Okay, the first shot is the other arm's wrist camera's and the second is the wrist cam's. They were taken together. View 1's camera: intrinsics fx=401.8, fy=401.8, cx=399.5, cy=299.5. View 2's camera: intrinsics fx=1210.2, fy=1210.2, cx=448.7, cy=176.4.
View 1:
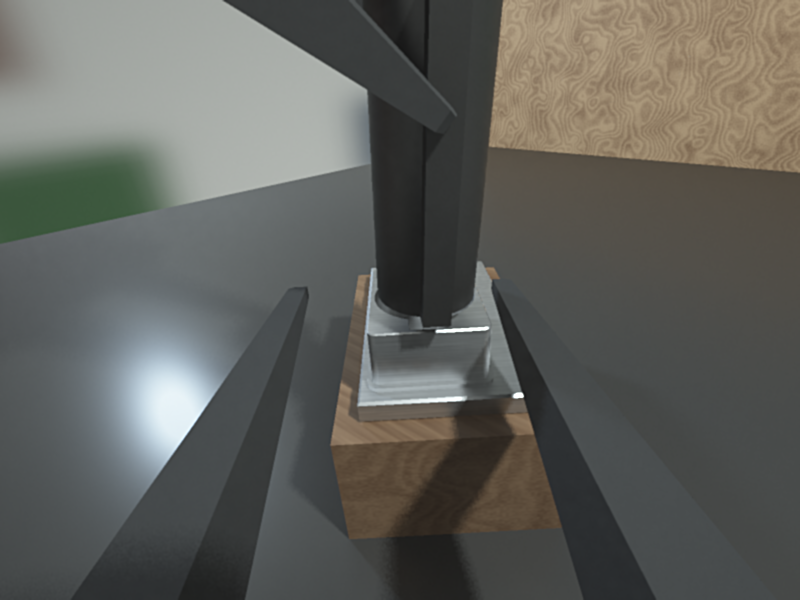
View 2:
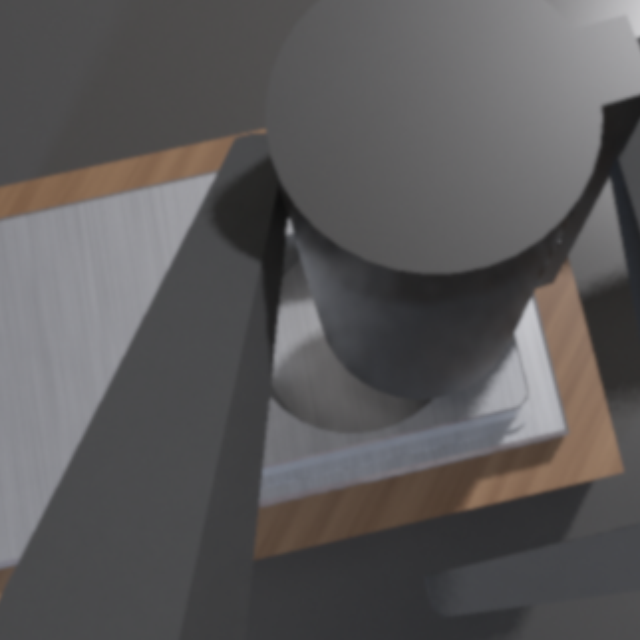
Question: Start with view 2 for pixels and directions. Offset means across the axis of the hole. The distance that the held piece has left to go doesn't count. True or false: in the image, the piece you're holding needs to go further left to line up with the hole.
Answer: True
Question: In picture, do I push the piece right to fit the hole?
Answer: No
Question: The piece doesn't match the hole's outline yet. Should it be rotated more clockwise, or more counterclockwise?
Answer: It should be rotated more clockwise.
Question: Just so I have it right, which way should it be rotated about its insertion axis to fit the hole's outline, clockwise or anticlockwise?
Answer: Clockwise
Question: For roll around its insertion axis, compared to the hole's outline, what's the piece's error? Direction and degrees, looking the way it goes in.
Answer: Counterclockwise 5°
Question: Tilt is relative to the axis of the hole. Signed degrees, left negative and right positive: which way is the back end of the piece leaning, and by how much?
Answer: +3°
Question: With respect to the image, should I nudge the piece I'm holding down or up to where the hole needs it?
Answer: down
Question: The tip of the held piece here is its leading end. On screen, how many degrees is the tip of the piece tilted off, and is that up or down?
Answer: 3°, down
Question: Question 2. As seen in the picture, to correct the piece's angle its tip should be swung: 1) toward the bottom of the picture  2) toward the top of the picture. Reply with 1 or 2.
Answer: 2
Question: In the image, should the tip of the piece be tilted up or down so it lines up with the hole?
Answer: up
